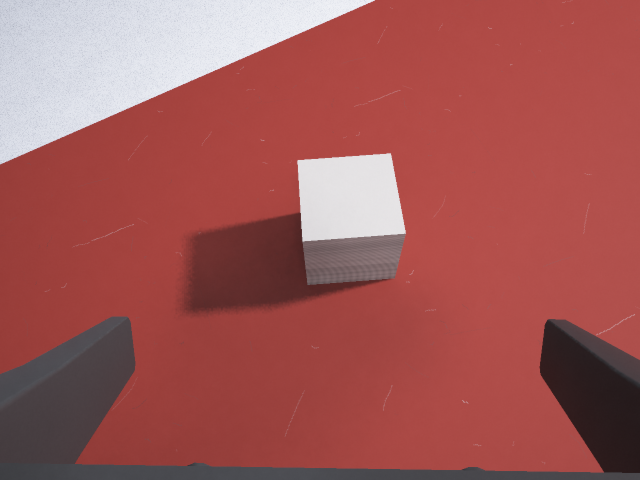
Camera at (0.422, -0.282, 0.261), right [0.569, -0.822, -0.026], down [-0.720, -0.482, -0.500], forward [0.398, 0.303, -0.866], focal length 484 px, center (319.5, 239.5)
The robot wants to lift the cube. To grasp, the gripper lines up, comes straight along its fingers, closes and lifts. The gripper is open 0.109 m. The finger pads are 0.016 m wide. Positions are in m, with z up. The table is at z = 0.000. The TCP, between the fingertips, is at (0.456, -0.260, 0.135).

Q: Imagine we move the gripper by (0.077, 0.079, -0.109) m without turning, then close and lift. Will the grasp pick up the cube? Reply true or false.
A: false

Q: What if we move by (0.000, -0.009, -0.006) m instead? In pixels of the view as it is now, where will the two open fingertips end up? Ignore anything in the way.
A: (163, 367) and (566, 371)

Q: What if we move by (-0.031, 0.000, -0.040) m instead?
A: (108, 461) and (455, 466)

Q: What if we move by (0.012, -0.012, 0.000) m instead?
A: (194, 331) and (602, 334)

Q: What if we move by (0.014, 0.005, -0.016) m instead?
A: (173, 314) and (525, 316)

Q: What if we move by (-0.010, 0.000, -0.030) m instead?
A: (145, 397) and (494, 401)

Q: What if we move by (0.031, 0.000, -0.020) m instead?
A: (222, 285) and (556, 287)
